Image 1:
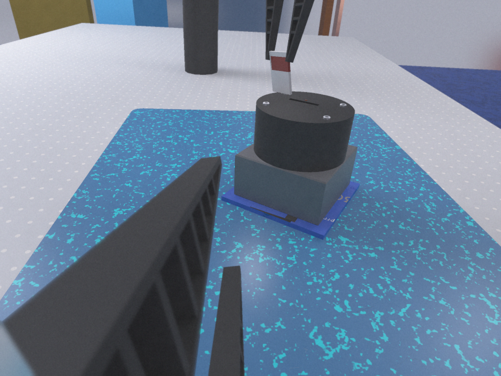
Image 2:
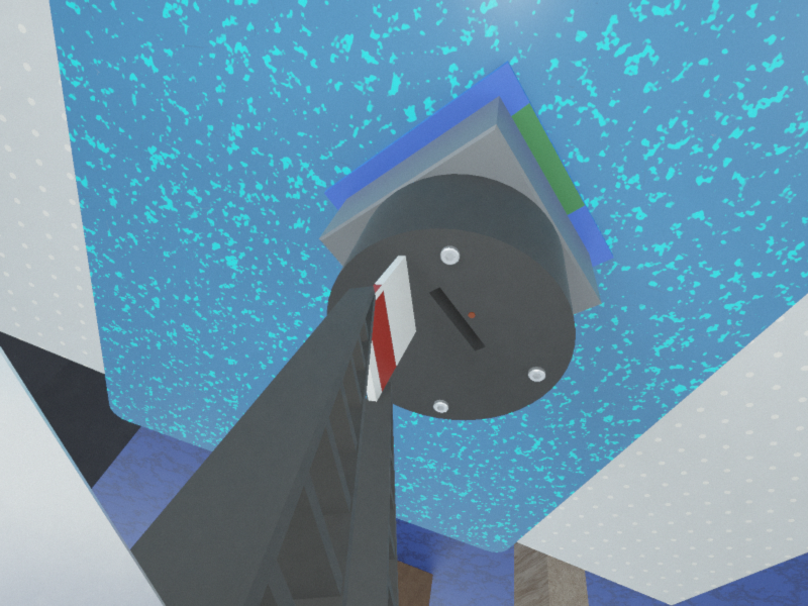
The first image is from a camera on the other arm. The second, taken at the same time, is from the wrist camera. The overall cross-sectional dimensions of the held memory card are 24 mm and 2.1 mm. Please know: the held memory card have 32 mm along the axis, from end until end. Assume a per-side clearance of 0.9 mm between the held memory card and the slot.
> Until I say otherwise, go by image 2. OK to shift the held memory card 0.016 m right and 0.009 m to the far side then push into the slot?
No. Swing the held memory card's rear end 8.5 degrees right and 5.8 degrees to the far side, pivoting on its leading end. Twist it 27.0 degrees counterclockwise, as seen from its rear end. Then make that move, and slide it straight in.
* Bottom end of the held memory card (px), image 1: [282, 92]
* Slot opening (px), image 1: [303, 101]
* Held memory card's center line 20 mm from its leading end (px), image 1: [280, 67]
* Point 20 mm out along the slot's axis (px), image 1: [306, 76]
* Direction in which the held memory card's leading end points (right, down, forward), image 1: [0.12, 0.88, 0.46]
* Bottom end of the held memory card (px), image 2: [407, 294]
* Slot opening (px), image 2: [458, 320]
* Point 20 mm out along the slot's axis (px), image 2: [450, 367]
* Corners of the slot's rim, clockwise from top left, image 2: [428, 292], [439, 287], [485, 346], [474, 351]
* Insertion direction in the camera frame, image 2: [0.18, -0.59, 0.79]
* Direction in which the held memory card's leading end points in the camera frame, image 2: [0.31, -0.47, 0.83]
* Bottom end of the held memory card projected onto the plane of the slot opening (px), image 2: [410, 284]
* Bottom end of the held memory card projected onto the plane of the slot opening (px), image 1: [281, 99]

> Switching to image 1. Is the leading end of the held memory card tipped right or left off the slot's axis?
Right

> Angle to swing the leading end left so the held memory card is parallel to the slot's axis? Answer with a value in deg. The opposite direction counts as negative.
+10.0
